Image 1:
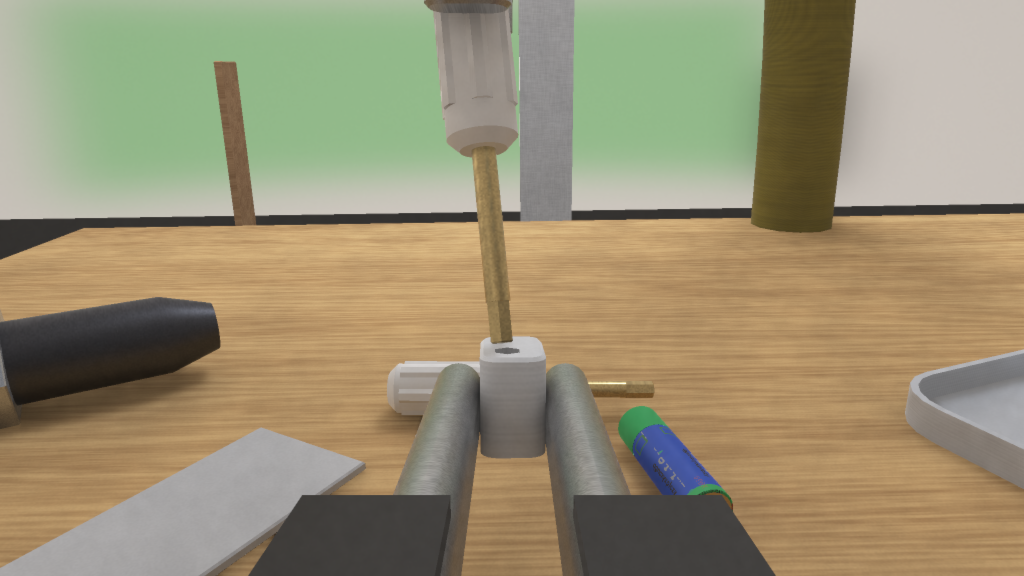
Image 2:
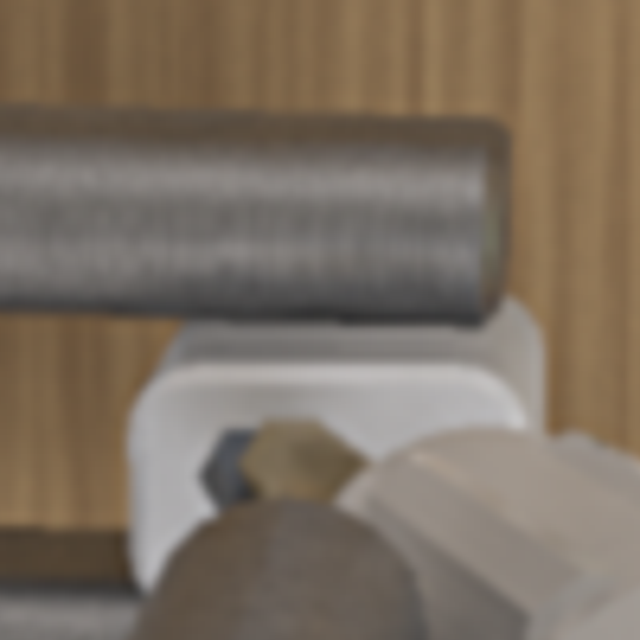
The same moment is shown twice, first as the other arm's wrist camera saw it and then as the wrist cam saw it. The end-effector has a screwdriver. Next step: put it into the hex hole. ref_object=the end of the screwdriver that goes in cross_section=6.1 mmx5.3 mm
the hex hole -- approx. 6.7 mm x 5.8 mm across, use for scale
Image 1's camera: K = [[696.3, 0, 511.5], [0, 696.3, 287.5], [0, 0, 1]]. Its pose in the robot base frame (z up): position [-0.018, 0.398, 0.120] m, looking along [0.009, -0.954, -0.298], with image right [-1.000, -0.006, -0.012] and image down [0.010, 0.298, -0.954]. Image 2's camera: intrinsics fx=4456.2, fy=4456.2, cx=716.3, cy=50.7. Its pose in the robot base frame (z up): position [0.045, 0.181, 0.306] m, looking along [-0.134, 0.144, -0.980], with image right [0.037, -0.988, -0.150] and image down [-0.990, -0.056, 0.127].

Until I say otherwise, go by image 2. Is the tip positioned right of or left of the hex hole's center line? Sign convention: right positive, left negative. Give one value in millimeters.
2
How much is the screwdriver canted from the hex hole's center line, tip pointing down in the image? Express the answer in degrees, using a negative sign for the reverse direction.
5.1
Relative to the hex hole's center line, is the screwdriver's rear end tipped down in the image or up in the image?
Up
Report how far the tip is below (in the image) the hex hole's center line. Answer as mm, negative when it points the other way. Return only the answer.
-1
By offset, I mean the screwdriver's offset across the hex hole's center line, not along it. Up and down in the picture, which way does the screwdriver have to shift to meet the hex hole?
Down
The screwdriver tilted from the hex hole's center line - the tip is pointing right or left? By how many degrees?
Left, 15.7 degrees
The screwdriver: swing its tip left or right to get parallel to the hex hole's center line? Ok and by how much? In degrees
Right, 15.7 degrees
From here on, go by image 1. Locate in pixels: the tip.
x=502, y=342
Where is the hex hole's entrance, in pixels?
x=507, y=350
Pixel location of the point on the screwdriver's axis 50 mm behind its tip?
x=482, y=142
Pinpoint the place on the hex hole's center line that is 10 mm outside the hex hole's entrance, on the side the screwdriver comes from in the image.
x=507, y=309
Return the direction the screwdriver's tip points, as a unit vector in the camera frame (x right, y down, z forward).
[0.10, 0.99, -0.12]
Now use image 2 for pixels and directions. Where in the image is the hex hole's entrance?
x=252, y=477
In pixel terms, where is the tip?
x=288, y=463
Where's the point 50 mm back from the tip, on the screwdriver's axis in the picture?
x=475, y=610
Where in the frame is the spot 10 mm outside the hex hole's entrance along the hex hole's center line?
x=234, y=520
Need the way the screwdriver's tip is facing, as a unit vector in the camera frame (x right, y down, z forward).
[-0.27, -0.05, 0.96]
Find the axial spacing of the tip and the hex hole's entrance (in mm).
1 mm
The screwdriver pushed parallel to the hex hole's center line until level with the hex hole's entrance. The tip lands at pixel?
x=290, y=457
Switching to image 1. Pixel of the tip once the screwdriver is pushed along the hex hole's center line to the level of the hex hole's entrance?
x=502, y=348
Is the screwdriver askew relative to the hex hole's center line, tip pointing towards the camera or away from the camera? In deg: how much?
Towards, 15.7 degrees
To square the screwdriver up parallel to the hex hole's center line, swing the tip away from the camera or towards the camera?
Away
